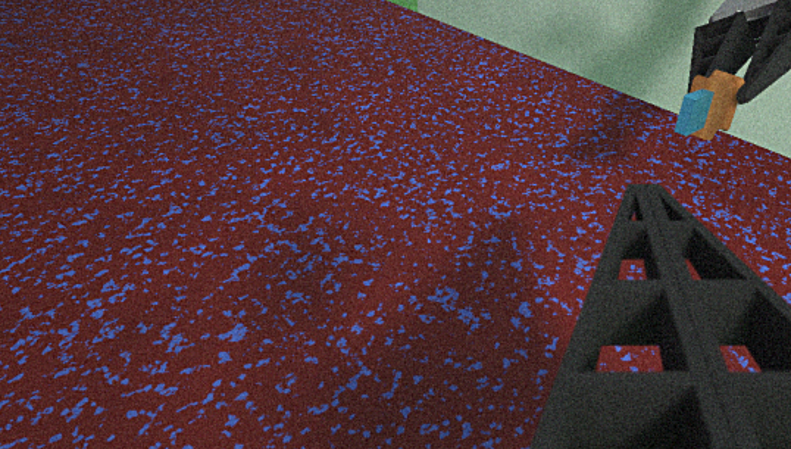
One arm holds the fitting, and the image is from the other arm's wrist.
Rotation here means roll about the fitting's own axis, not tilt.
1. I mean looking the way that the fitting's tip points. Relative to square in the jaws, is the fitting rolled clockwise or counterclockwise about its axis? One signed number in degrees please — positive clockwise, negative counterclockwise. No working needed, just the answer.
-32
